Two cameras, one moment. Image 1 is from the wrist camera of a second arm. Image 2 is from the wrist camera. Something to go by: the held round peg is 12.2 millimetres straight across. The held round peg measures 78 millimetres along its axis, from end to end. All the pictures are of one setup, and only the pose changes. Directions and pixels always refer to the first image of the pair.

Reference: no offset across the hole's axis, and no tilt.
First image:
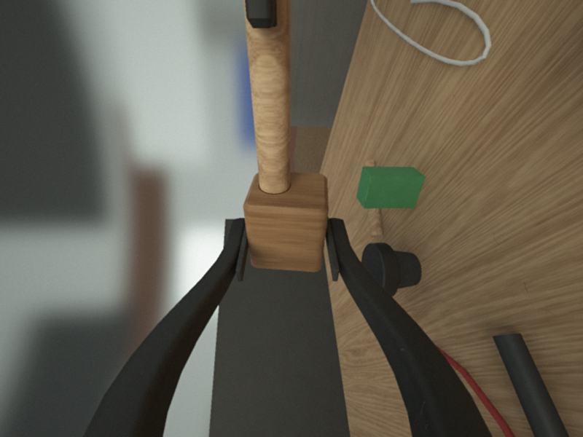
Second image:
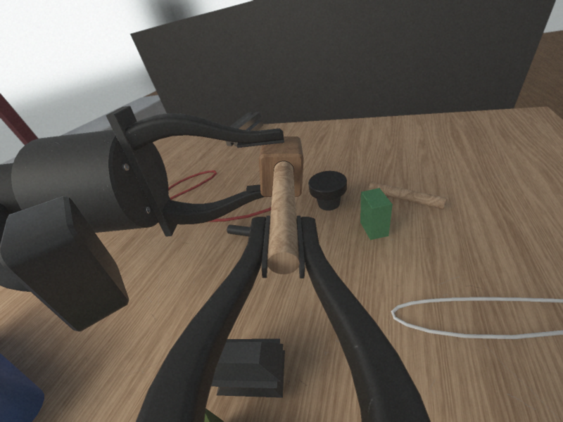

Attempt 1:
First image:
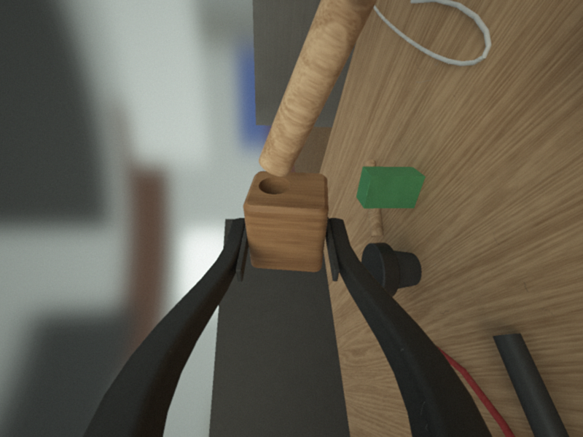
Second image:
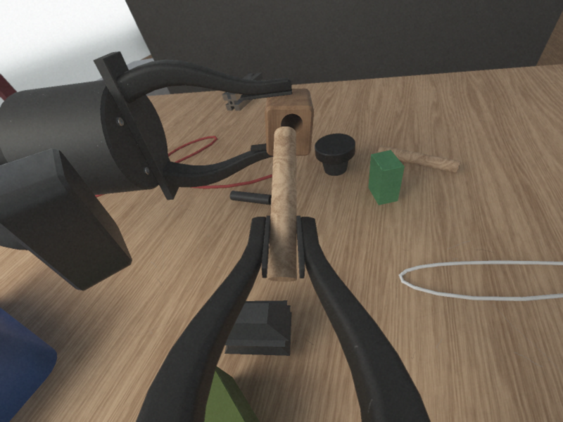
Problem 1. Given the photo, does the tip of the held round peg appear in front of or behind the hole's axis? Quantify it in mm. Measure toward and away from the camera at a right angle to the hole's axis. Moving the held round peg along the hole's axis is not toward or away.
3.9 mm in front

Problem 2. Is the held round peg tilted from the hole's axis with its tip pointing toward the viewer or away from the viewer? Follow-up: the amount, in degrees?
5 degrees away

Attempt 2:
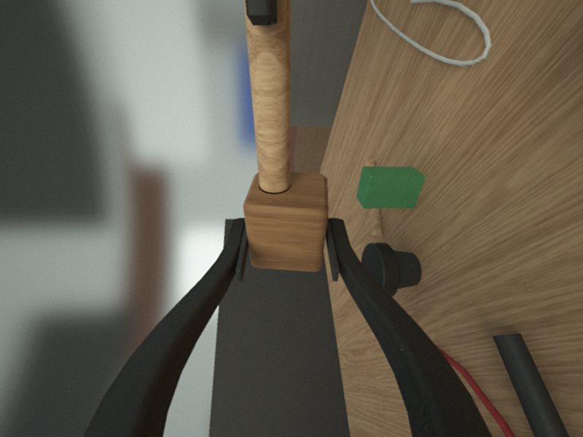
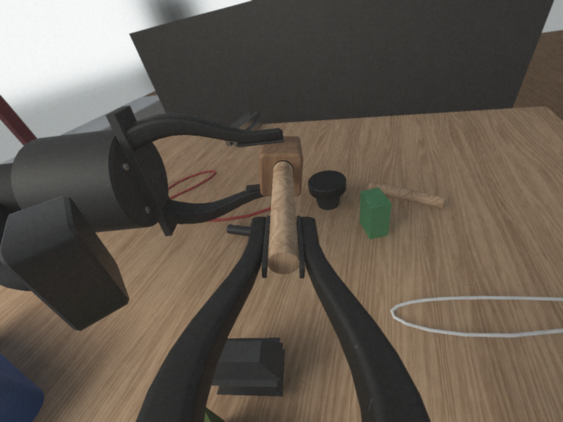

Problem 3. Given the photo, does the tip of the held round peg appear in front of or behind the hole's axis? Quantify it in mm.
0.2 mm in front

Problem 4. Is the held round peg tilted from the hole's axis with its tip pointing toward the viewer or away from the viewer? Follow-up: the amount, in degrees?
0 degrees

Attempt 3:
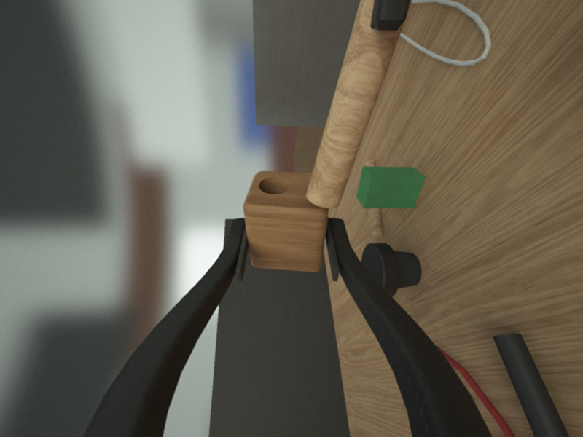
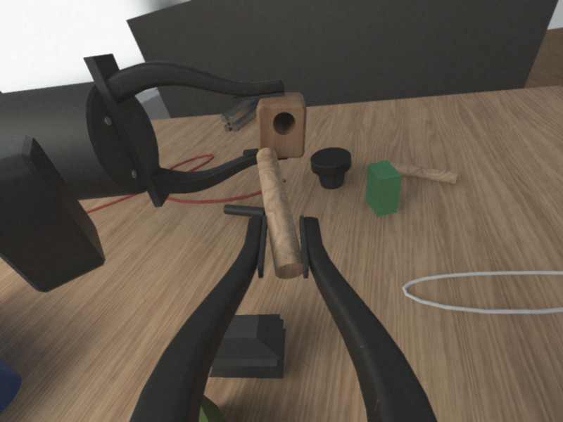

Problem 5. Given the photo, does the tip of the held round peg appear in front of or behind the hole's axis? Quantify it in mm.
11.6 mm in front

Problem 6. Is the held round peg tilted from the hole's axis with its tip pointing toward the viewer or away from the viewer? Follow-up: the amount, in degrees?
9 degrees toward
